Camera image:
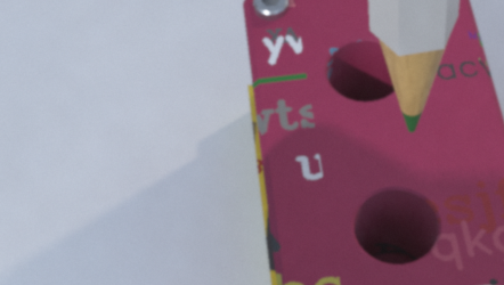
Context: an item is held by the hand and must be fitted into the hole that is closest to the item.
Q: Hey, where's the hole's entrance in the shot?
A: [396, 225]
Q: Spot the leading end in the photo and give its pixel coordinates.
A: [411, 129]
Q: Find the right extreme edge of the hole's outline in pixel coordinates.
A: [438, 230]
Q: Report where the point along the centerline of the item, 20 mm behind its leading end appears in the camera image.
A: [413, 29]
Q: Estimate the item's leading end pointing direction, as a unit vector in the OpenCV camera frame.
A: [0.07, 0.46, 0.89]
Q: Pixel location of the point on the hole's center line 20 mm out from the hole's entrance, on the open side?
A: [405, 159]
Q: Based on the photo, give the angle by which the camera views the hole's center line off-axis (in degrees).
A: 29 degrees
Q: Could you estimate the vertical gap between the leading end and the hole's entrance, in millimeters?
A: 24.0 mm
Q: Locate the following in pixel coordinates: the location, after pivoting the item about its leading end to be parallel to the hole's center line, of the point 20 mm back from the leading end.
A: [425, 31]
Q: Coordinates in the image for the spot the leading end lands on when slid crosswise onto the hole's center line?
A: [407, 143]
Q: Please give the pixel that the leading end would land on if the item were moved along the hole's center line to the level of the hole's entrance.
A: [399, 212]
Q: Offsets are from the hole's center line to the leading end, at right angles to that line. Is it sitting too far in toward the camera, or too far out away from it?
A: Too far out away from it
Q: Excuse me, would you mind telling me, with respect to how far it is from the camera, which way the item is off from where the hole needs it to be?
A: Too far from the camera
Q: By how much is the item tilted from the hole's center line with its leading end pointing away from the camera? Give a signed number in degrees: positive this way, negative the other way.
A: -1
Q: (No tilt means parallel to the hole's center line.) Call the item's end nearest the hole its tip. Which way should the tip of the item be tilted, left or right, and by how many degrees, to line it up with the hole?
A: Left, 4 degrees
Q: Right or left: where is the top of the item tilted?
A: left
